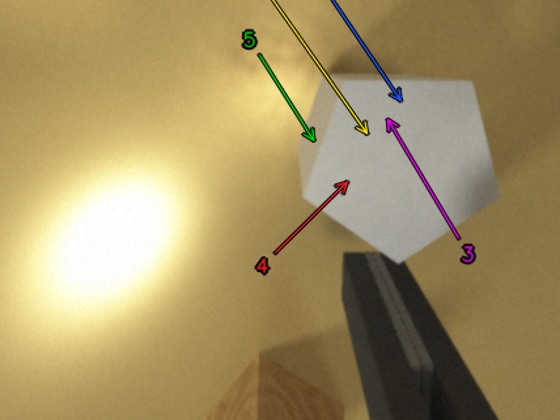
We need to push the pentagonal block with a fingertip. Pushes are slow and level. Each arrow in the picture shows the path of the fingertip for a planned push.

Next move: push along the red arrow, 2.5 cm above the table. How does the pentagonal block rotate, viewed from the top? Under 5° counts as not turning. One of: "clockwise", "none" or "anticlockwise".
none
